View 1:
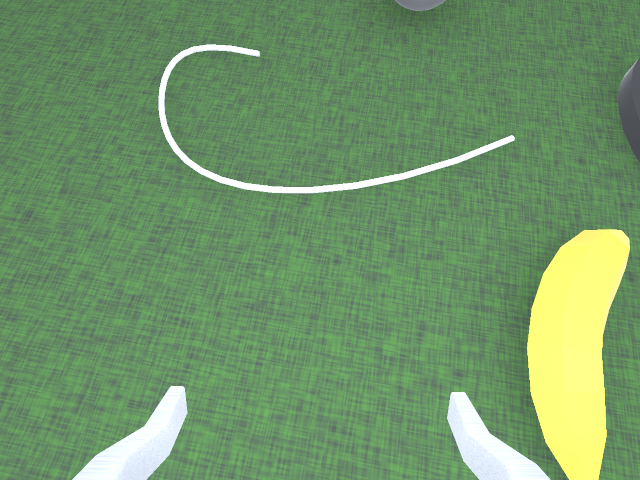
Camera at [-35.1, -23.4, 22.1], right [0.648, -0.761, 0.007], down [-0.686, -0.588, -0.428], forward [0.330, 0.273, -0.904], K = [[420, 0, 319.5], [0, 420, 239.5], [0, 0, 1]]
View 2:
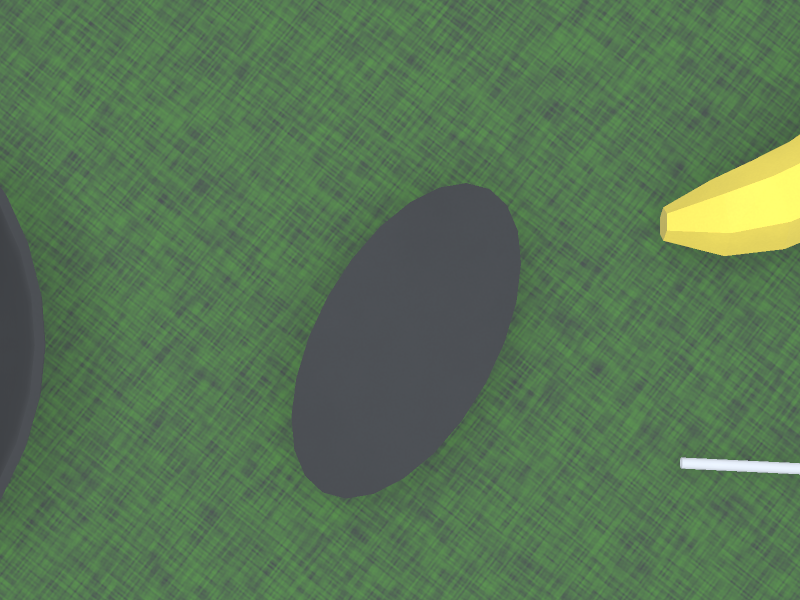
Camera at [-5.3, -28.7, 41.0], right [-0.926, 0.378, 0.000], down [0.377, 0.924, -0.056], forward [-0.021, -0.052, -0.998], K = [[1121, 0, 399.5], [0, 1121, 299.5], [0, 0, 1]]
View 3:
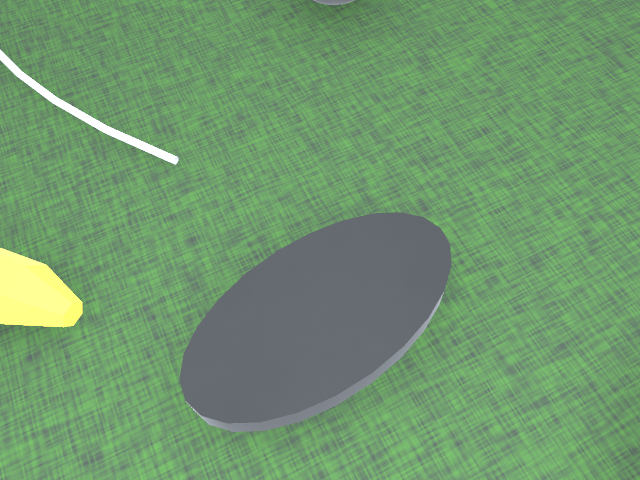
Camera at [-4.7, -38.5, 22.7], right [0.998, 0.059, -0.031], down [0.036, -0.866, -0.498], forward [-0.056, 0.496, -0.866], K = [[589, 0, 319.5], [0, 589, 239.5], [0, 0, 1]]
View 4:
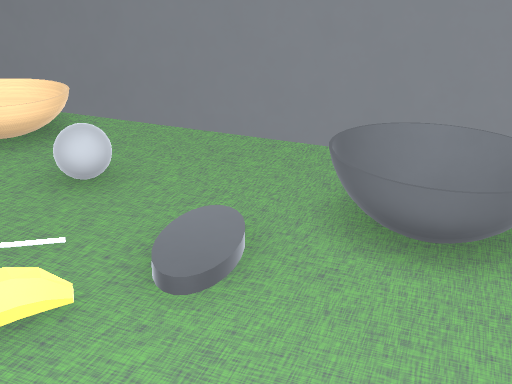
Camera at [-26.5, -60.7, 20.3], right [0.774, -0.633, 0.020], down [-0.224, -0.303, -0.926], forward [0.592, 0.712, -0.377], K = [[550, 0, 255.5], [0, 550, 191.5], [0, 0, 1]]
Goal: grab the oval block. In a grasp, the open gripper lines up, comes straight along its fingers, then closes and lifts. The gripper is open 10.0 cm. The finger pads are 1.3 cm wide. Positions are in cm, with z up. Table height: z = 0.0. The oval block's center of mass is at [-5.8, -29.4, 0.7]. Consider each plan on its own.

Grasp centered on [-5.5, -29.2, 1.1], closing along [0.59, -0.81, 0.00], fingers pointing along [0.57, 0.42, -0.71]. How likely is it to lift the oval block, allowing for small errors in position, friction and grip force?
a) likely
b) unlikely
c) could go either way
a

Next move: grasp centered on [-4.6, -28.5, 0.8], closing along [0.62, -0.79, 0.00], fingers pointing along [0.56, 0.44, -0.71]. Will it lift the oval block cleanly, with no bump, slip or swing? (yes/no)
yes
